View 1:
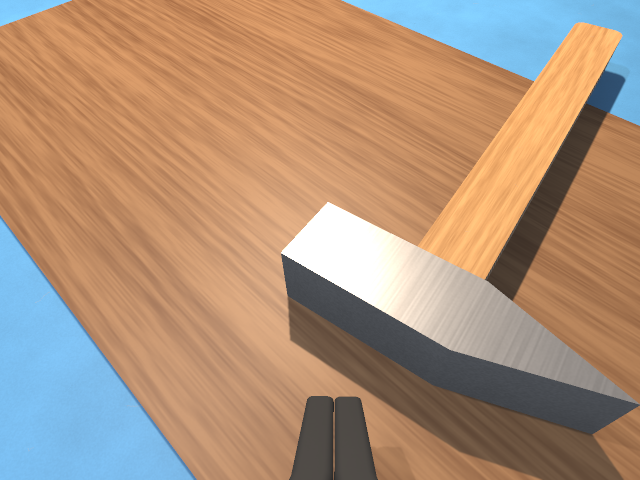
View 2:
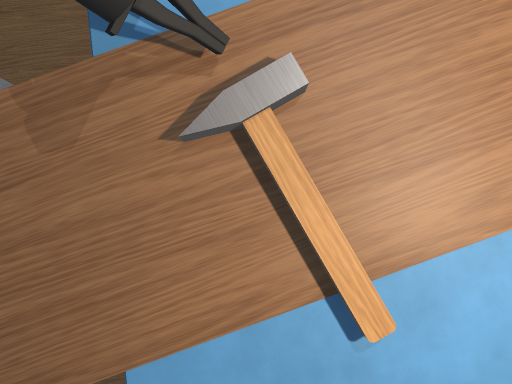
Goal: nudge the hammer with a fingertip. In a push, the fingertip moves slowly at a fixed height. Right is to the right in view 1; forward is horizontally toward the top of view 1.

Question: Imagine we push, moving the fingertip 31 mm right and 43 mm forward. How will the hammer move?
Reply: It slides along with almost no turn.

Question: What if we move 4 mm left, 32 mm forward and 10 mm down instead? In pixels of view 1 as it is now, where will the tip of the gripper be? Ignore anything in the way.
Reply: (320, 331)
